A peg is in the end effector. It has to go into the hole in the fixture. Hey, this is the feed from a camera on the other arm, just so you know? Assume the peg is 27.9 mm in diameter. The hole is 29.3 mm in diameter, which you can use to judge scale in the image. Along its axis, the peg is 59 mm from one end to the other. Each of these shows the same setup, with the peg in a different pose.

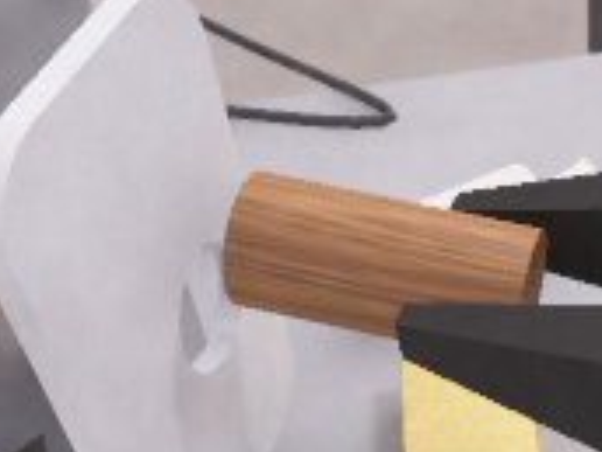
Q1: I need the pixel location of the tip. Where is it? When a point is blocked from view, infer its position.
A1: [250, 238]

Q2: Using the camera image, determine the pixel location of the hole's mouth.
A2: [212, 307]

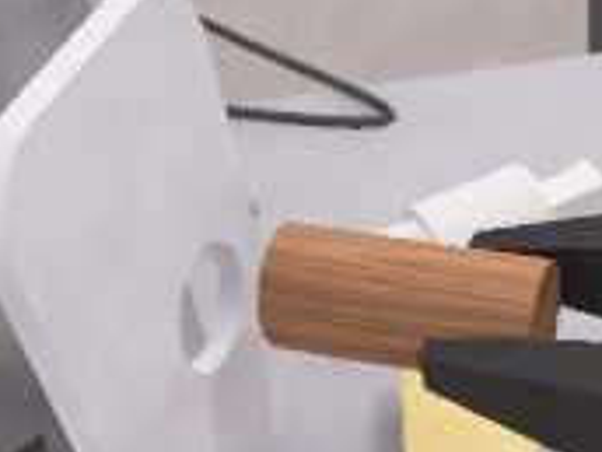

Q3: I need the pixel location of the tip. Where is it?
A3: [285, 285]

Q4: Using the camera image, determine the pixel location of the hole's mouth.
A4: [212, 307]

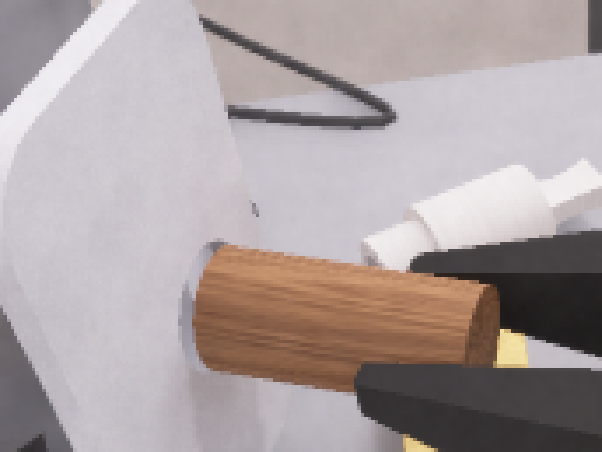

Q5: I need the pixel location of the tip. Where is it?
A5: [224, 308]

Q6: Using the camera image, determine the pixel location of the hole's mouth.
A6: [212, 307]

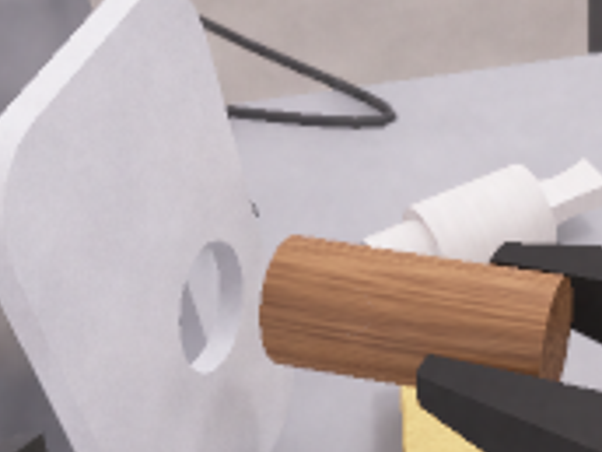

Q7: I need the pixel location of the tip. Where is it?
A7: [288, 299]

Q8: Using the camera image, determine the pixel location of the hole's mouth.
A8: [212, 307]

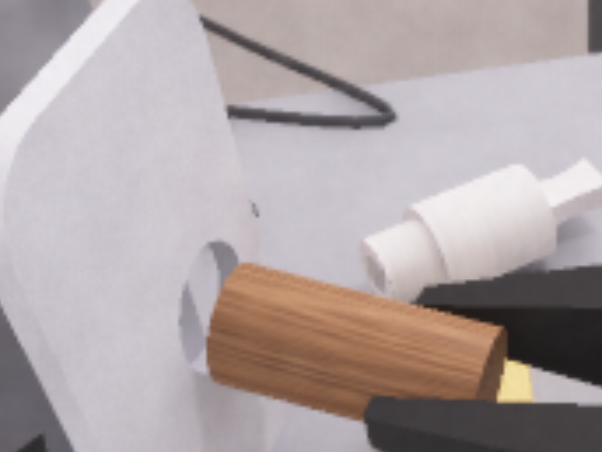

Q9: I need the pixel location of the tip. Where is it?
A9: [235, 323]

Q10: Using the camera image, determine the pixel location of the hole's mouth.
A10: [212, 307]

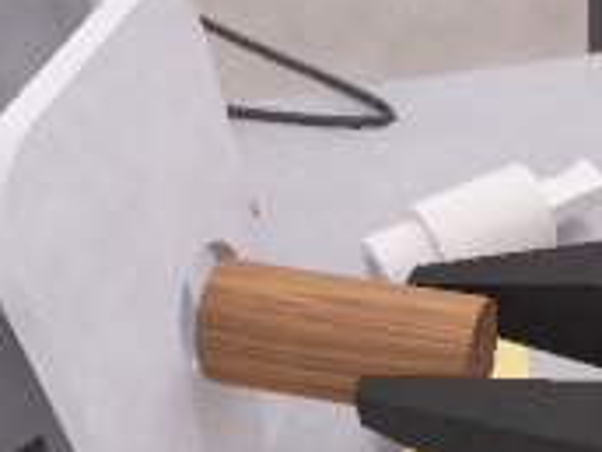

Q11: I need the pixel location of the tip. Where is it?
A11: [223, 320]

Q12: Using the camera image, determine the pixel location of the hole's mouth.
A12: [212, 307]

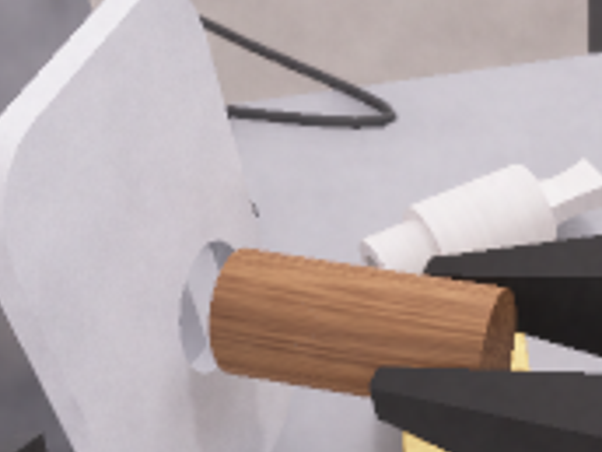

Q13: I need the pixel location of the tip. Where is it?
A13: [239, 311]

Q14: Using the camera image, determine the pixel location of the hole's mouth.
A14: [212, 307]

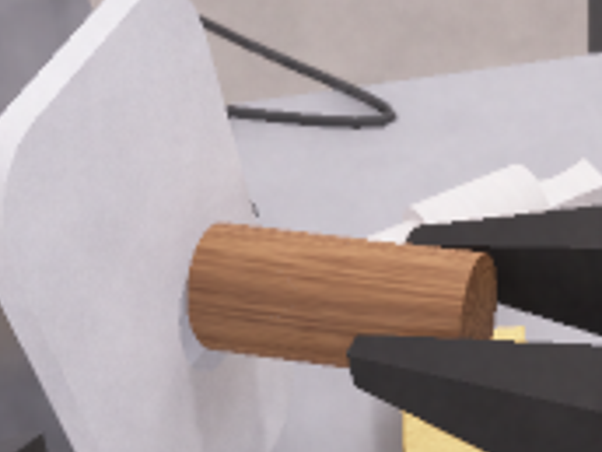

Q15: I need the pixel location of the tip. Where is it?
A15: [218, 286]

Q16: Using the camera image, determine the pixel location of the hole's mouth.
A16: [212, 307]
